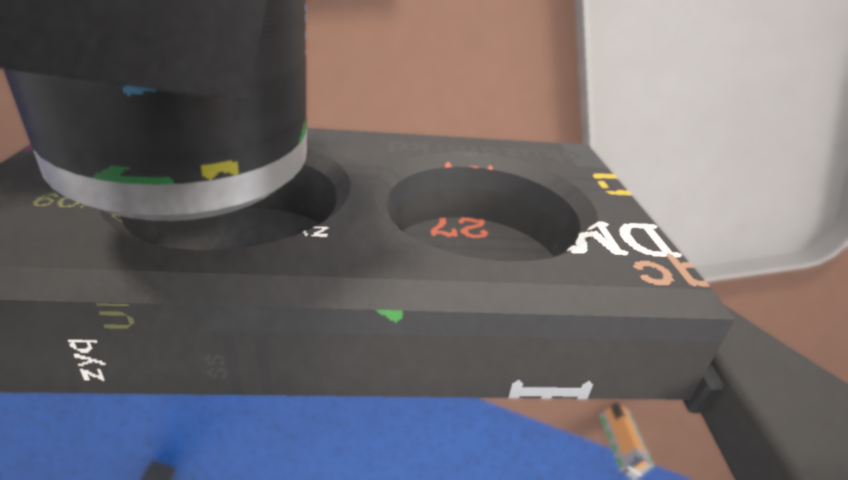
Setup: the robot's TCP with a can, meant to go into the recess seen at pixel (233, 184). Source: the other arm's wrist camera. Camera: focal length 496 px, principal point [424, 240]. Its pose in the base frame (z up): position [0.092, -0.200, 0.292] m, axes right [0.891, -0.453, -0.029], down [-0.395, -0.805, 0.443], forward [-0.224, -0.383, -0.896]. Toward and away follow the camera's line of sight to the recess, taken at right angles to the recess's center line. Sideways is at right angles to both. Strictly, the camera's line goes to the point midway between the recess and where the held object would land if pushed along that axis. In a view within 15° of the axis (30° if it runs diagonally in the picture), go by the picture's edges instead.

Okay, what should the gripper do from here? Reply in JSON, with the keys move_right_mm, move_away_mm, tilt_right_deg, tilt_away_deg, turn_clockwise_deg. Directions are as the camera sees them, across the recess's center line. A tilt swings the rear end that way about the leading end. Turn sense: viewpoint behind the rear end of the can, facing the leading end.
{"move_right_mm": 4.9, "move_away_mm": 14.0, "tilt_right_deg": -1, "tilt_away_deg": 4, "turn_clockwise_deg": 0}
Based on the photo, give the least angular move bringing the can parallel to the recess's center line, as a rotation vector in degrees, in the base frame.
[-3, 1, 3]
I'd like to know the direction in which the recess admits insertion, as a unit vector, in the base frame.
[-0.53, -0.84, -0.12]
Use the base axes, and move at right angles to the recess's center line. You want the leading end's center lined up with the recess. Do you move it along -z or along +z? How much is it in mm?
-z, 14.7 mm
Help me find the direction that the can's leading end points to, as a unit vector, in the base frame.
[-0.56, -0.81, -0.17]
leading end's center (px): [187, 164]
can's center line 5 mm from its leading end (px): [180, 122]
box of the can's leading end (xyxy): [71, 123, 288, 220]
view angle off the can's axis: 62°
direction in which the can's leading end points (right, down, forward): [-0.13, 0.80, 0.59]
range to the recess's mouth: 7.8 cm
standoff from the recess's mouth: 9.9 mm
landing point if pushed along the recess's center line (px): [201, 240]
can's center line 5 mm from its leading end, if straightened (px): [179, 121]
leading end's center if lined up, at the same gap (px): [224, 118]
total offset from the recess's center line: 14.9 mm
